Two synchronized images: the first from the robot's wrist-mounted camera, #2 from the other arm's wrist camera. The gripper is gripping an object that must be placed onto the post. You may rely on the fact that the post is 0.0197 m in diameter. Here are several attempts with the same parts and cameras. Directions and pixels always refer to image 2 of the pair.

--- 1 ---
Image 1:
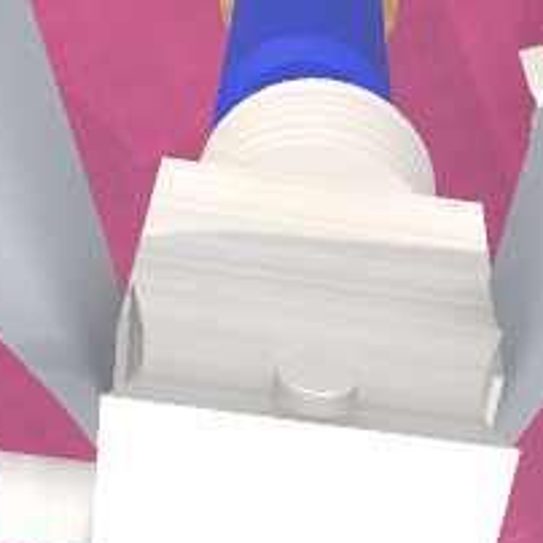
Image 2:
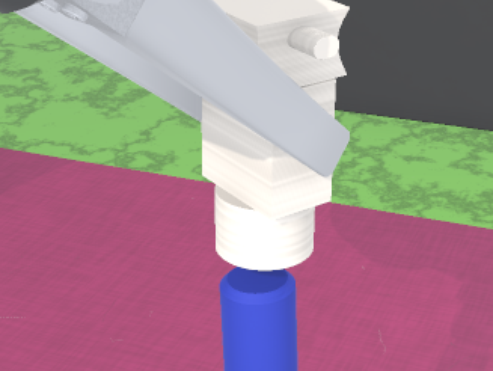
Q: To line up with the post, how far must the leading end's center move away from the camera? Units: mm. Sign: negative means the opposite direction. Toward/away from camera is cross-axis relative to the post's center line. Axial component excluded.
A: -3.8

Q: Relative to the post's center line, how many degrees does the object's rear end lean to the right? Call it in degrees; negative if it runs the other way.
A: 3

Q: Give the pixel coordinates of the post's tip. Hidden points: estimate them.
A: (257, 277)

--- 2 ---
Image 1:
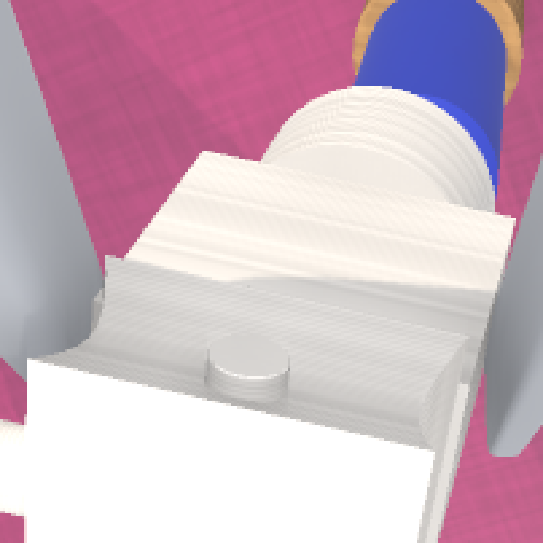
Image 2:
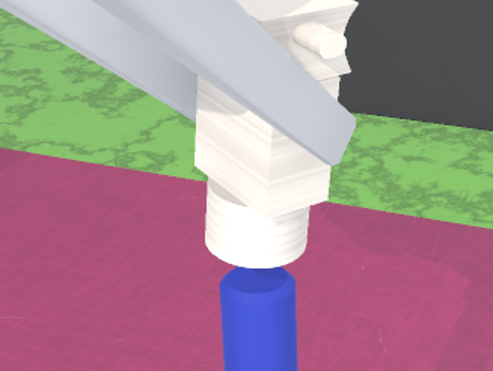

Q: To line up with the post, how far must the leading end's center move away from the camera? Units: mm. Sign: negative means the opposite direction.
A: 3.9

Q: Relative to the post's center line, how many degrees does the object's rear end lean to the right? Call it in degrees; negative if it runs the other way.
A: 5

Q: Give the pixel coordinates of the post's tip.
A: (257, 277)

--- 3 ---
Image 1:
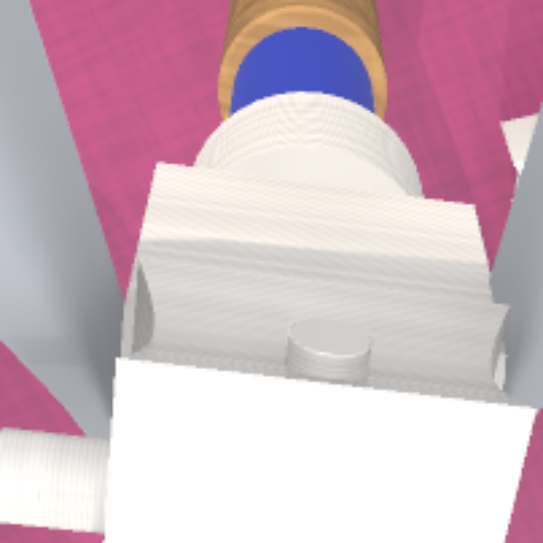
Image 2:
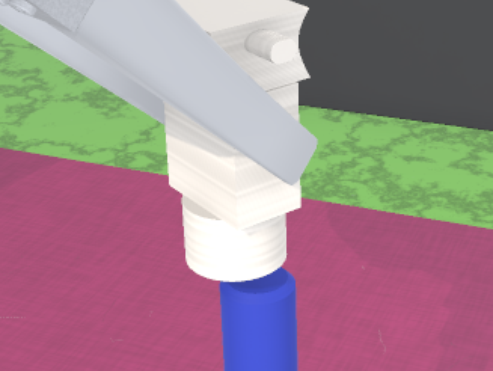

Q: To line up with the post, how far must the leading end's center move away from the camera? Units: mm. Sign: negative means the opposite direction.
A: 3.9

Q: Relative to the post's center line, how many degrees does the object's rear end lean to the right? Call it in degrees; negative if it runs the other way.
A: 0

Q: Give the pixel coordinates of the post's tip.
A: (257, 277)
